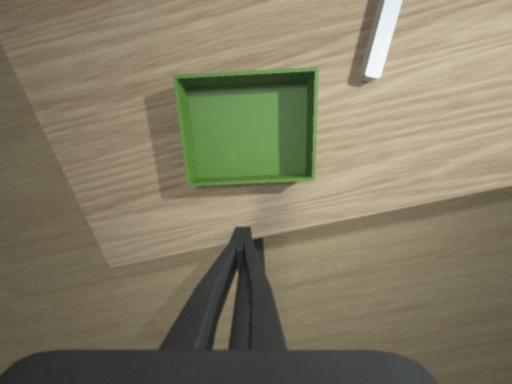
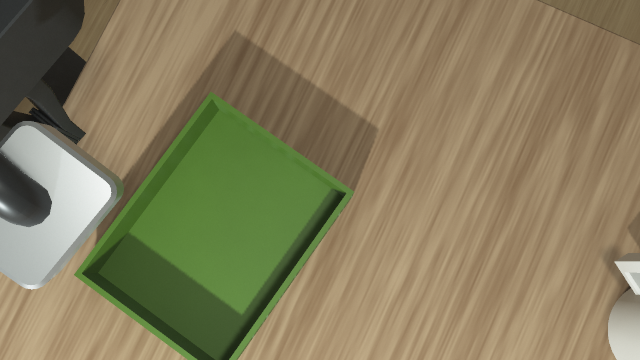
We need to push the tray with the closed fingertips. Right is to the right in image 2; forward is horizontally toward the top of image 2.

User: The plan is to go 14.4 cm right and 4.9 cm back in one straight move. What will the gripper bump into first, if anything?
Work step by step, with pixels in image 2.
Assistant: Path of the gripper's tip: (67, 132) to (327, 220)
Height above the table: 14.5 cm to 14.5 cm
Nothing is in the way.
Answer: Nothing
